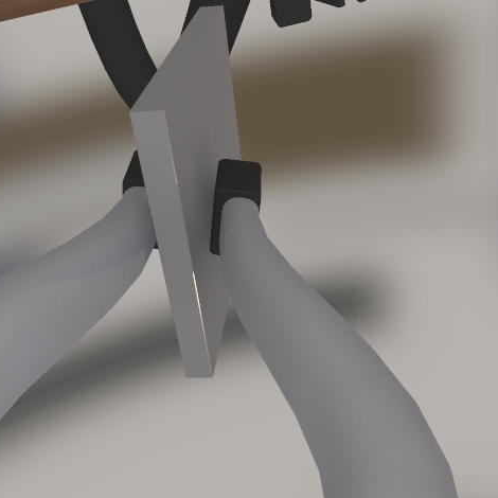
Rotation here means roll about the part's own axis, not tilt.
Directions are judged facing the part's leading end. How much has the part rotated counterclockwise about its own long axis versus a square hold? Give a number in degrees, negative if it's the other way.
-12
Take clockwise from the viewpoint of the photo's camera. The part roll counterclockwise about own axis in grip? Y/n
Yes
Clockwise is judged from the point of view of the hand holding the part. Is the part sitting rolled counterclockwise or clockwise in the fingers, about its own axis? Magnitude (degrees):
Counterclockwise, 12°
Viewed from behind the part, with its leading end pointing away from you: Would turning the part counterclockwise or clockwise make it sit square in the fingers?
Clockwise
